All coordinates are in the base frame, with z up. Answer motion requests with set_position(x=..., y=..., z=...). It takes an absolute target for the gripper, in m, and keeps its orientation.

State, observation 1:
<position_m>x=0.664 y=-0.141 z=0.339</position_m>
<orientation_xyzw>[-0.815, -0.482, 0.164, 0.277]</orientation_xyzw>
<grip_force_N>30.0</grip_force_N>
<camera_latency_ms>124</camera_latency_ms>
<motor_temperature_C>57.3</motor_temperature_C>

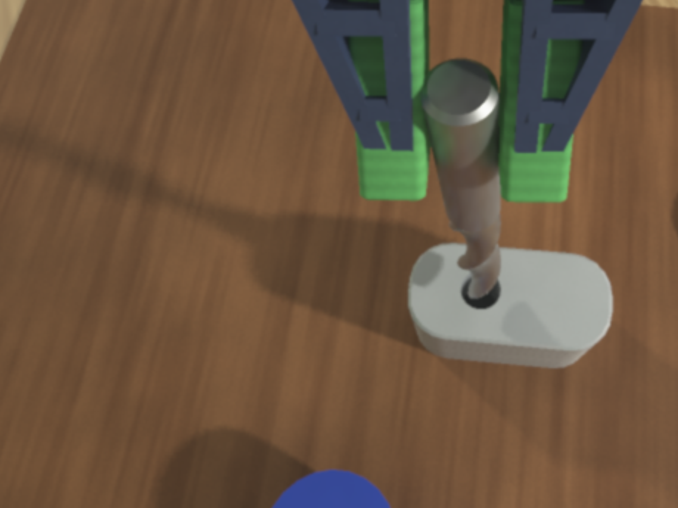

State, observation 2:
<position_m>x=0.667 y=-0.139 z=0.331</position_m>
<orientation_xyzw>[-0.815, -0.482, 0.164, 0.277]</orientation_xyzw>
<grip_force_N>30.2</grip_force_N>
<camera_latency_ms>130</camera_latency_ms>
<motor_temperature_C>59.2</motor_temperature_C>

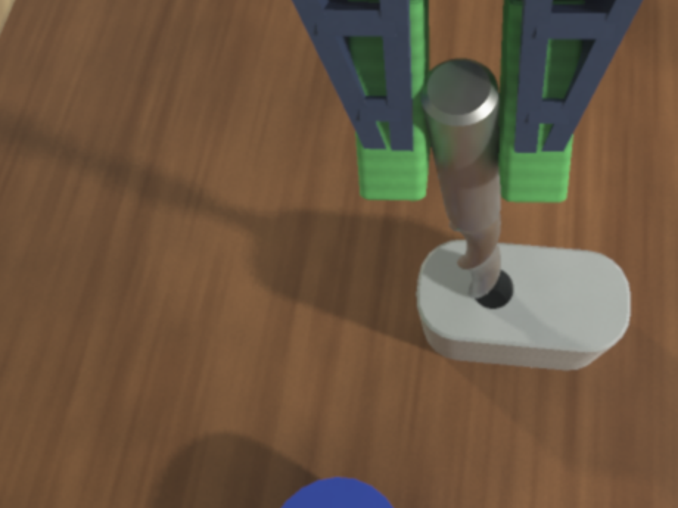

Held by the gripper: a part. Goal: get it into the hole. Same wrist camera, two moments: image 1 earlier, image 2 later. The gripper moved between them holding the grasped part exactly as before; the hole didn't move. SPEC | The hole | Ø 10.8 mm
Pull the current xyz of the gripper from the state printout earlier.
x=0.667 y=-0.139 z=0.331
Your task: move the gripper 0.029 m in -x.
set_position(x=0.638, y=-0.139, z=0.331)
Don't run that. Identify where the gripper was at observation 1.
x=0.664 y=-0.141 z=0.339
